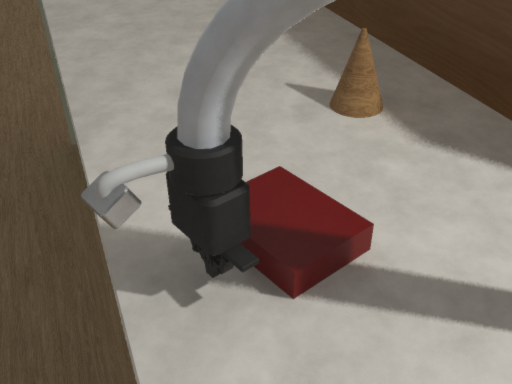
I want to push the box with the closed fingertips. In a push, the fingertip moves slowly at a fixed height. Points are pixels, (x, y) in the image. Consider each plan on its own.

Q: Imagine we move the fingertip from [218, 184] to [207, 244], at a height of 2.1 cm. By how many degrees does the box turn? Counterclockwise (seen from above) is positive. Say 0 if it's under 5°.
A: 35

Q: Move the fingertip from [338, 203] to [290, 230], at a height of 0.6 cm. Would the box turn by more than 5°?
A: No

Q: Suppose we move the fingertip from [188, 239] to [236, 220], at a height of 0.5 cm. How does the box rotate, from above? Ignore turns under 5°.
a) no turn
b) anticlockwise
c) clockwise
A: c

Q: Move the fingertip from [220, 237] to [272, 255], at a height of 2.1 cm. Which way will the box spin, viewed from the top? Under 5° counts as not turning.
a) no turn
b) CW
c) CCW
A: c

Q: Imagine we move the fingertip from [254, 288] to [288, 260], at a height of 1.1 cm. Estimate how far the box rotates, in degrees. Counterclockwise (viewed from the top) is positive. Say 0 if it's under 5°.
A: 6

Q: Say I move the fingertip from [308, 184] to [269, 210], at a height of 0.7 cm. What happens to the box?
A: It slides, and turns counterclockwise by about 15° (seen from above).

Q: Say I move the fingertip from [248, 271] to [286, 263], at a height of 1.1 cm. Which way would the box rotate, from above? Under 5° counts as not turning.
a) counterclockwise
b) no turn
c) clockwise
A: a

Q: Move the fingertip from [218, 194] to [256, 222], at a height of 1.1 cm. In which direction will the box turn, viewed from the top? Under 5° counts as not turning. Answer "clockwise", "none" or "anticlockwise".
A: anticlockwise

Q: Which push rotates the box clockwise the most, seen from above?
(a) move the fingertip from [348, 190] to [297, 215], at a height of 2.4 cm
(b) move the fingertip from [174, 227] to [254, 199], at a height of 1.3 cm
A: (b)
